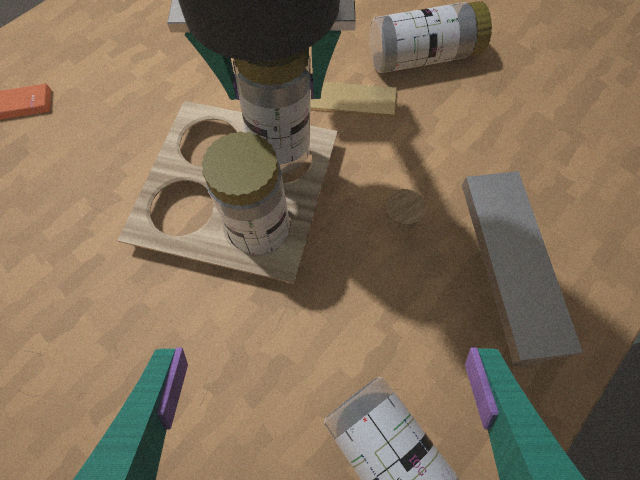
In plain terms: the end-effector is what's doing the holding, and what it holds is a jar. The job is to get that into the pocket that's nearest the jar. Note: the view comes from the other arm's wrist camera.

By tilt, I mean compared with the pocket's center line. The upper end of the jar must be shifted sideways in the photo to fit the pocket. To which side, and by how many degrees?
Left, 3°

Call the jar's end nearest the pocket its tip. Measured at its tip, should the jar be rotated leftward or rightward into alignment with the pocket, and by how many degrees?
Rightward, 3°

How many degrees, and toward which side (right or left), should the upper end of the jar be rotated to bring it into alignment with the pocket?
3° to the left

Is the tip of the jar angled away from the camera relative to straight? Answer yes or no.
no

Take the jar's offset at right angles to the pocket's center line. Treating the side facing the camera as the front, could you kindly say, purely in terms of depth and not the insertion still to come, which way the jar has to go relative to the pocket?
Toward the back

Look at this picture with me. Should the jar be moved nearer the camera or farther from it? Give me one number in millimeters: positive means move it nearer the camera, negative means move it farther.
-5 mm
